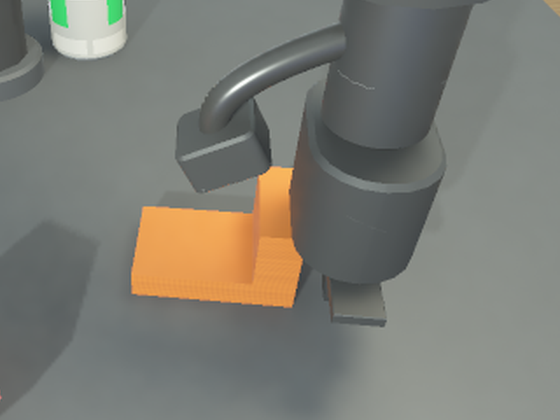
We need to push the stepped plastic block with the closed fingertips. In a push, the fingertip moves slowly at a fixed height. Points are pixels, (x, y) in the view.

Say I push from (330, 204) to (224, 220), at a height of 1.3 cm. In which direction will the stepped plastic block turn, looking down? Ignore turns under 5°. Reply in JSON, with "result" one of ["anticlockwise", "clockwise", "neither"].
{"result": "anticlockwise"}
